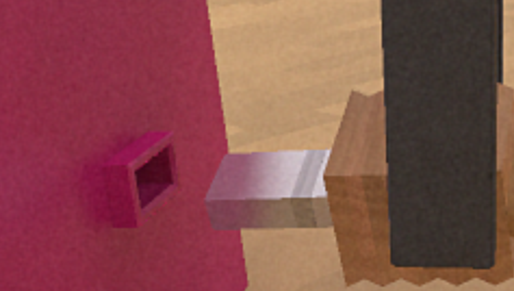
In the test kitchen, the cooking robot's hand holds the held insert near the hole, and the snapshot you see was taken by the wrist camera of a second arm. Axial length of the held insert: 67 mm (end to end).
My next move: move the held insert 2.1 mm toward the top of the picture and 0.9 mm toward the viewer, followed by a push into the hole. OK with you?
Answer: Not yet. Swing the held insert's back end 3 degrees toward the viewer, pivoting on its leading end. Turn it 16 degrees clockwise, as seen from its back end. Then make that move, and push it straight in.
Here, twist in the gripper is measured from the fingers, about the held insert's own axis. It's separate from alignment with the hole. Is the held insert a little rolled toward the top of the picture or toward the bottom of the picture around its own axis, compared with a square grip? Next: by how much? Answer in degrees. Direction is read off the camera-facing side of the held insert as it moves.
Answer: 10 degrees down
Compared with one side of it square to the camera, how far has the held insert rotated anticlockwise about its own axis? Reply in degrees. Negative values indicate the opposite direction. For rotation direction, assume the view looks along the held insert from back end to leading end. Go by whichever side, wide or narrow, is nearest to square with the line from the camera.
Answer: 35
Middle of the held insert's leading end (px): (218, 191)
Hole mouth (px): (157, 178)
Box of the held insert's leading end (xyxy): [204, 155, 231, 228]
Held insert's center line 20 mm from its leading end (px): (346, 187)
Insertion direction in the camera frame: [-0.94, 0.00, 0.33]
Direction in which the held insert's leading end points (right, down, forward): [-0.96, 0.02, 0.27]
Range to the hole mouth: 20.2 cm
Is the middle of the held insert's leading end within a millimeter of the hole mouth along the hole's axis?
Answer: No
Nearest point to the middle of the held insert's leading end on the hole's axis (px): (215, 177)
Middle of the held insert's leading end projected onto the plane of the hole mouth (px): (160, 191)
